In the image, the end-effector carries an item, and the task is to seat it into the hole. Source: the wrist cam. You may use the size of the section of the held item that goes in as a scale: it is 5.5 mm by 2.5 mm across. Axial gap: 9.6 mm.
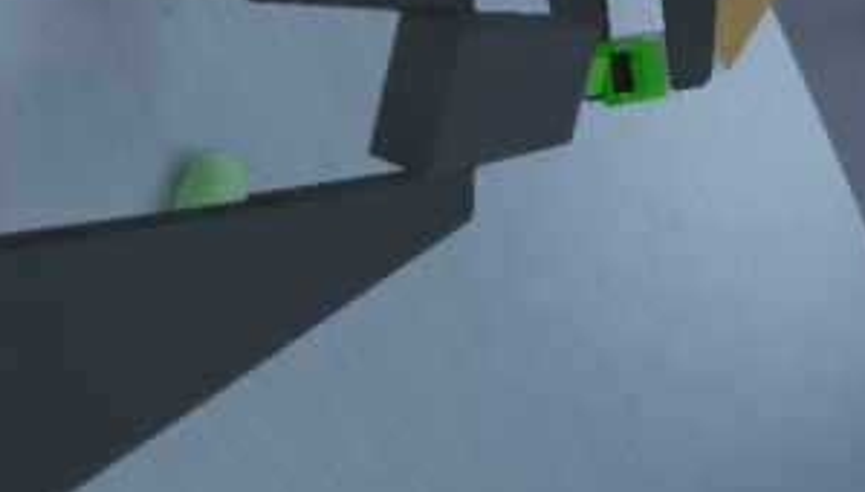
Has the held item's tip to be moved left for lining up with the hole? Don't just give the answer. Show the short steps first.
Tip at [596, 73], hole at [621, 72]
Gap along the axis ≈ 9.6 mm
Pushed straight in, it lands at [612, 72]
Its miss has a component of 9.8 px left
Scale that way ≈ 6.35 px/mm
Offset = 9.8 / 6.35 = 1.5 mm
Answer: No
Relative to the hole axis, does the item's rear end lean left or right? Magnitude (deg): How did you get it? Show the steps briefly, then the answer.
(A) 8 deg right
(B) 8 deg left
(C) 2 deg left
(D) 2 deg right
Tip at [596, 73]
50 mm back along its center line: [416, 94]
If it were straight, that would be at [475, 78]
The difference has a component of 60.9 px left
At about 8.89 px/mm, that's 60.9 / 8.89 = 6.9 mm
Its rear end leans asin(6.9 / 50) = 8° that way, so its tip points right
Answer: B
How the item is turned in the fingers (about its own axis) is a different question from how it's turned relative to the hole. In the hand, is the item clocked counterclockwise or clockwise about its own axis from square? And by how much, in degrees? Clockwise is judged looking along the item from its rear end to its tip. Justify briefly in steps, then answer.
Across its tip, its midline runs from [591, 91] to [601, 55]
Square in the fingers, that would run from [596, 92] to [596, 54]
So it's rolled about 16° clockwise
Answer: 16 deg clockwise
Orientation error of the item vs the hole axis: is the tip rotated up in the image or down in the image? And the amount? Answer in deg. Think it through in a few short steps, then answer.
Tip at [596, 73]
50 mm back along its center line: [416, 94]
If it were straight, that would be at [475, 78]
The difference has a component of 17.0 px down in the image
At about 9.59 px/mm, that's 17.0 / 9.59 = 1.8 mm
Its rear end leans asin(1.8 / 50) = 2° that way, so its tip points up in the image
Answer: 2 deg up
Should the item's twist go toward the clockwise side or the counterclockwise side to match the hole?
counterclockwise
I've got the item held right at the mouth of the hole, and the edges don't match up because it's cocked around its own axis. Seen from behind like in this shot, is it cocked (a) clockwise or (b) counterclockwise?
a
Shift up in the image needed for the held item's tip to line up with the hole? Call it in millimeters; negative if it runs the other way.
0.1
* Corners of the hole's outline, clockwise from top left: [608, 53], [629, 50], [634, 91], [614, 94]
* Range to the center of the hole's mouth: 17.3 cm
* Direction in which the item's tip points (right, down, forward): [0.47, 0.00, 0.88]
